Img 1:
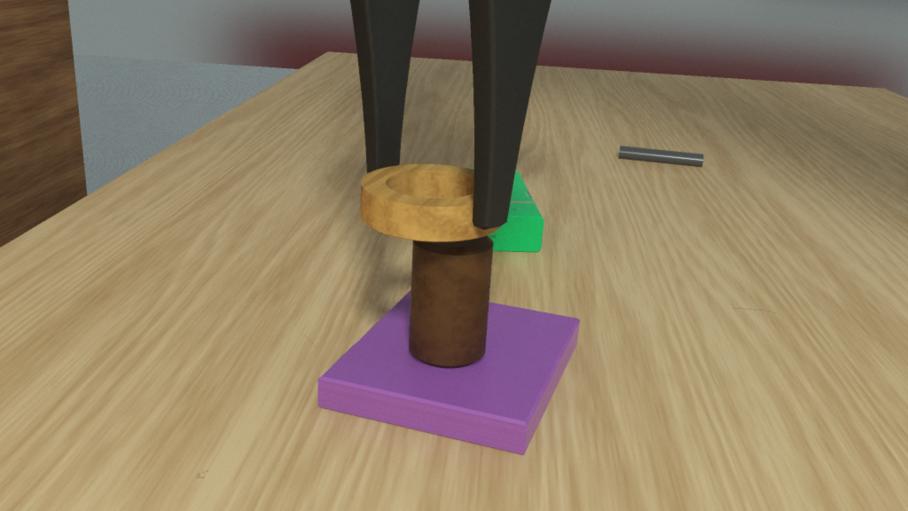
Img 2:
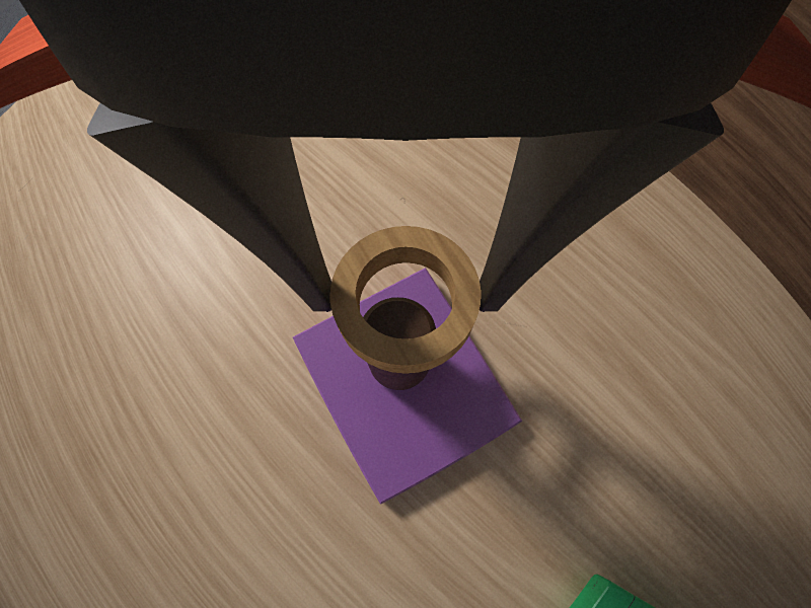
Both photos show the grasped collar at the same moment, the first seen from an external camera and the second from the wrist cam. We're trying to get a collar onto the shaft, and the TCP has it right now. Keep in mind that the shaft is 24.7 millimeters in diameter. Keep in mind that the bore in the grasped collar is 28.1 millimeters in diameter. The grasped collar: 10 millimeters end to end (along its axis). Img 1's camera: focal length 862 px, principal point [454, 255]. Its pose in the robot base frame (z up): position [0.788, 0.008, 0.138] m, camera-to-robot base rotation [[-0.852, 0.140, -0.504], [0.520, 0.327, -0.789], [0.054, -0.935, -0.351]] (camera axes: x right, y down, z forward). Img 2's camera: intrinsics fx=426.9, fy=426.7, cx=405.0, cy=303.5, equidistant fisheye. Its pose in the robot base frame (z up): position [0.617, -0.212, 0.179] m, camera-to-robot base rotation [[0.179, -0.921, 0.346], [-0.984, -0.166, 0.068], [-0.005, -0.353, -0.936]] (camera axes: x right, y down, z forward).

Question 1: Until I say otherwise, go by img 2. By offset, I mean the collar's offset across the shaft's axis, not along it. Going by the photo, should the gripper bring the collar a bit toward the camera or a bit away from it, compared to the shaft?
A bit toward the camera, 7 mm.
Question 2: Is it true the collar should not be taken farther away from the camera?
Yes
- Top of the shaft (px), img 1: [453, 235]
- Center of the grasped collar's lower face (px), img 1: [432, 217]
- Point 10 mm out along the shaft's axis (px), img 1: [455, 203]
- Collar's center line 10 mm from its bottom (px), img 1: [433, 185]
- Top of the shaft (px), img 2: [397, 331]
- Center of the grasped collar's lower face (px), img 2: [405, 304]
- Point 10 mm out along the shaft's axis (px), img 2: [396, 321]
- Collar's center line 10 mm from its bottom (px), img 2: [405, 291]
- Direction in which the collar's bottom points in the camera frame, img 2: [0.01, 0.37, 0.93]
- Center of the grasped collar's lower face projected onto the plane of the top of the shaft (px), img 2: [405, 311]
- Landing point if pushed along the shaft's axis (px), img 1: [431, 236]
